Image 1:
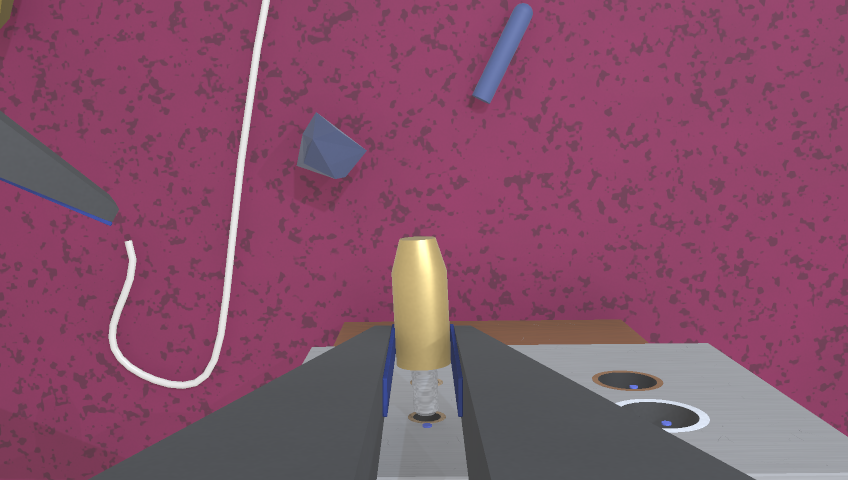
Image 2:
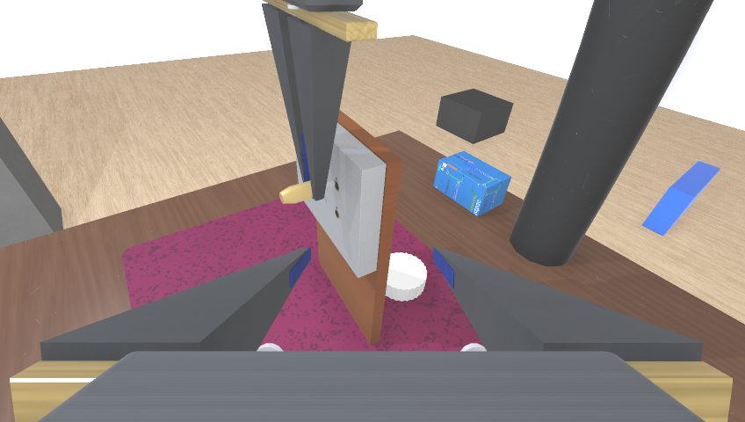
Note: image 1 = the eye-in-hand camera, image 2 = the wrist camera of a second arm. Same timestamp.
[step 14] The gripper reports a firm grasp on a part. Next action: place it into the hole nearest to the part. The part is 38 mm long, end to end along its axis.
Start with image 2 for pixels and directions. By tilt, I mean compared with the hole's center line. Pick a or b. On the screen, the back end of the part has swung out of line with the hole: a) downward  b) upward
a

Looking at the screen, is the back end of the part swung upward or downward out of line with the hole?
downward

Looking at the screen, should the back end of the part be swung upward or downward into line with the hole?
upward

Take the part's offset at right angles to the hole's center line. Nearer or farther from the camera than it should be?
nearer

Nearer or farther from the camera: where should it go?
farther

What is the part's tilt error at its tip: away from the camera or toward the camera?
The tip is off by 2° away from the camera.

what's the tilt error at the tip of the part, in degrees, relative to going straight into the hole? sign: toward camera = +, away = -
-2°

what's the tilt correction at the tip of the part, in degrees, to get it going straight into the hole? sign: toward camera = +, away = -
+2°

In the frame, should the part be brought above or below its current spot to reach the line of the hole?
Below

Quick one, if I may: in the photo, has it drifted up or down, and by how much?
Up, 3 mm
